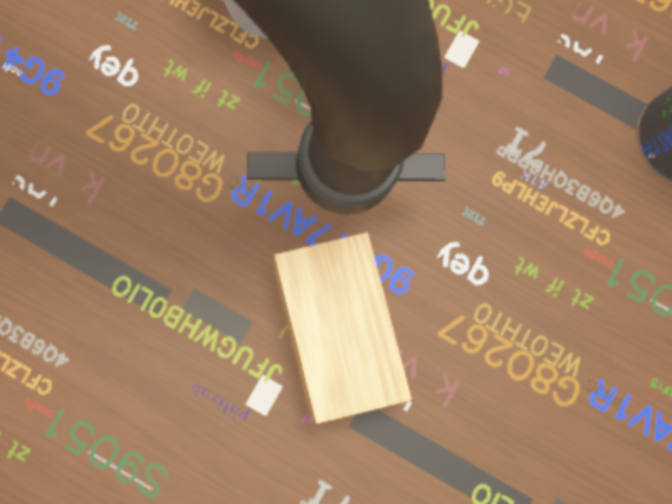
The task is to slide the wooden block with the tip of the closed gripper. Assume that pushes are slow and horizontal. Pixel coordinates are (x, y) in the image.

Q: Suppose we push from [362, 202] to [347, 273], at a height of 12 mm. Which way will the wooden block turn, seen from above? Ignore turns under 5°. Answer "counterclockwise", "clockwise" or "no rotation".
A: no rotation
